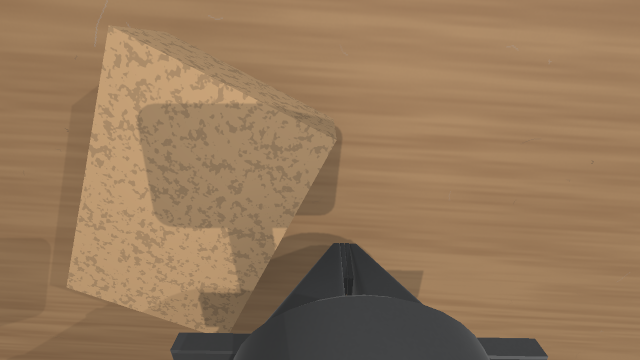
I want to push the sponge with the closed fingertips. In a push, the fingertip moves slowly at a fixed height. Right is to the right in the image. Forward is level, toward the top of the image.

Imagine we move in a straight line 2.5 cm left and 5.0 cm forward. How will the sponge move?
It slides, and turns counterclockwise by about 30° (seen from above).

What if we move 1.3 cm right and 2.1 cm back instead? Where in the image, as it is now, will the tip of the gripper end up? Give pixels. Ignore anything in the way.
[369, 286]

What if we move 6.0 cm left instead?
[209, 250]

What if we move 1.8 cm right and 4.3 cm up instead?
[411, 344]
